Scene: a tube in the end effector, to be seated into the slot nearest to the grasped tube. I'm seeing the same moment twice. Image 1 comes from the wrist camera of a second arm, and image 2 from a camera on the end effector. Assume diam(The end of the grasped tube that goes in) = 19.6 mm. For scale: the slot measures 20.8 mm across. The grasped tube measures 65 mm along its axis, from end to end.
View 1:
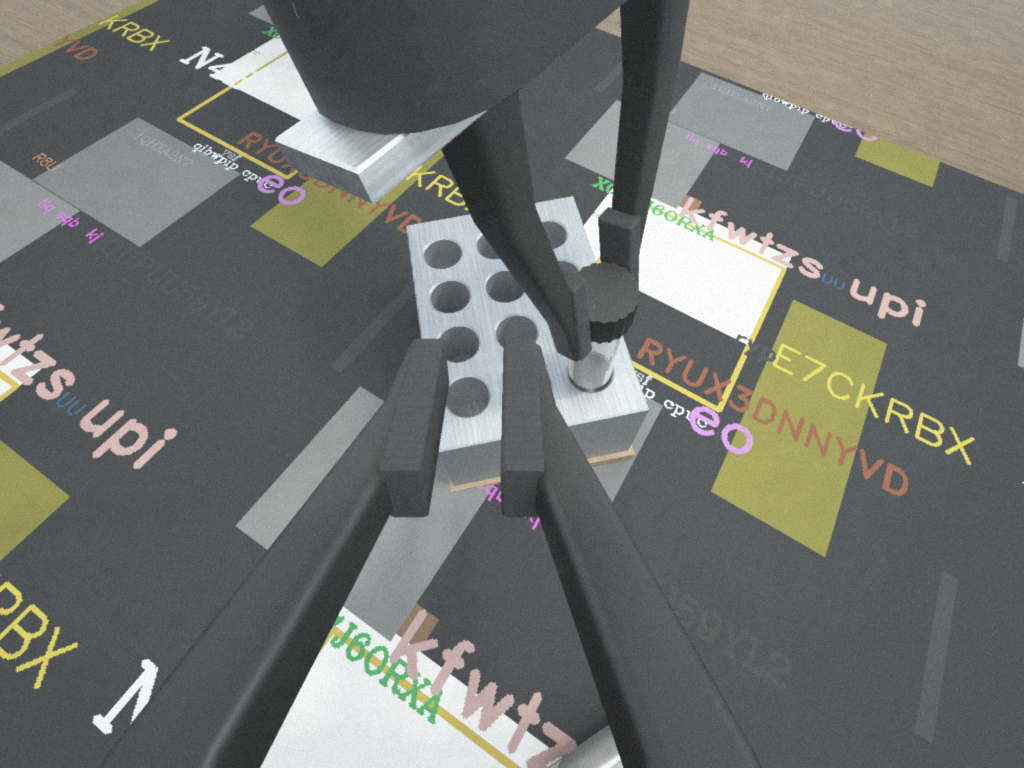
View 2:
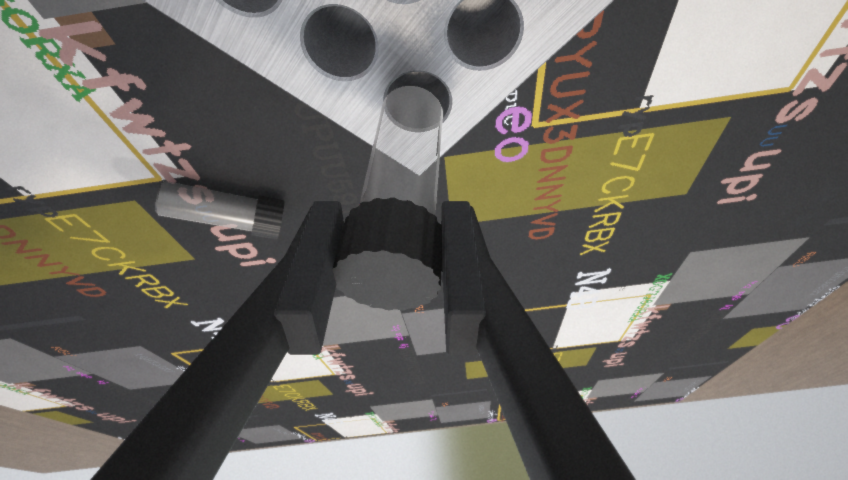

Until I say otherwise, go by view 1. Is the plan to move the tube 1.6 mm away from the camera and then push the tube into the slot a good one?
No. Swing the tube's back end 4 degrees away from the camera, pivoting on its tip. Then make that move, and push it straight in.
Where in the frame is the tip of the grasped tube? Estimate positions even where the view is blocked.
(589, 369)
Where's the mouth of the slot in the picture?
(590, 371)
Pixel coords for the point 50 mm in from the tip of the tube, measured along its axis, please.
(599, 314)
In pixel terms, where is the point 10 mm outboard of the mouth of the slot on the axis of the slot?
(592, 361)
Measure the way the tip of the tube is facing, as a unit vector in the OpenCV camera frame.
[0.07, 0.39, 0.92]
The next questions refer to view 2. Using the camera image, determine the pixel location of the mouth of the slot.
(417, 103)
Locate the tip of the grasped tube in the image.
(412, 111)
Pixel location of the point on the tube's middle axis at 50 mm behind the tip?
(394, 232)
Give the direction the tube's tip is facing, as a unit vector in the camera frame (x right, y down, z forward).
[0.07, -0.78, 0.62]
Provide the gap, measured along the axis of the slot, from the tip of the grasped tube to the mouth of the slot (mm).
4.5 mm
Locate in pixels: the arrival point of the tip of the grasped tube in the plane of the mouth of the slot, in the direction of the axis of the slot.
(412, 104)
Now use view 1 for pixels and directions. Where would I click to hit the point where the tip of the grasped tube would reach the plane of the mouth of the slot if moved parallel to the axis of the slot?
(588, 374)
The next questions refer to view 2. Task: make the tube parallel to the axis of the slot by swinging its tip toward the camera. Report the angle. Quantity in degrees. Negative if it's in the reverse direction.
-1
